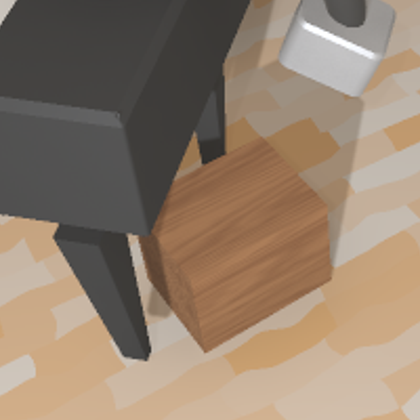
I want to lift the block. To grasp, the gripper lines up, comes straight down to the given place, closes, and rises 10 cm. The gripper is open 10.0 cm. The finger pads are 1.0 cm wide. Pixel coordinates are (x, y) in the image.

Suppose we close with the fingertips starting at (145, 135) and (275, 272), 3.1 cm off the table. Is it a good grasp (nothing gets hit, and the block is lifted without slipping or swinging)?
Yes.
